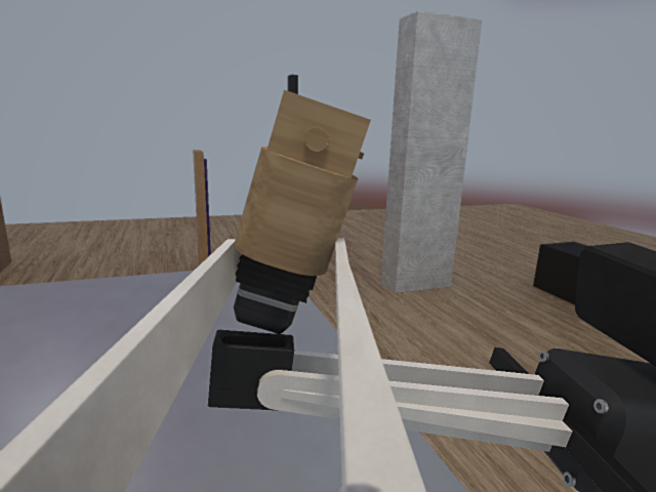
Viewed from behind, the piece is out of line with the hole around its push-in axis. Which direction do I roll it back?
Counterclockwise

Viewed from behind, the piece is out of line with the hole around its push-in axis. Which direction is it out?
Clockwise

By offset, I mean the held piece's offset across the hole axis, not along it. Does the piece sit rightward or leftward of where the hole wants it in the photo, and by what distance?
Rightward, 1.1 mm

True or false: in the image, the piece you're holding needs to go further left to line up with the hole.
True

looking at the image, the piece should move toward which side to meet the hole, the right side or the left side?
the left side

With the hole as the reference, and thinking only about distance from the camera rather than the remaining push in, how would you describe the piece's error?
Further from the camera than the target

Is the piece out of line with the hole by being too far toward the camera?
No

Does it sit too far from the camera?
Yes.

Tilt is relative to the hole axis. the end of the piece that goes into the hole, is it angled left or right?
left

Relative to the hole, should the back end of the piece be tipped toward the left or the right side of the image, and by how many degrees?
Toward the left side, 10 degrees
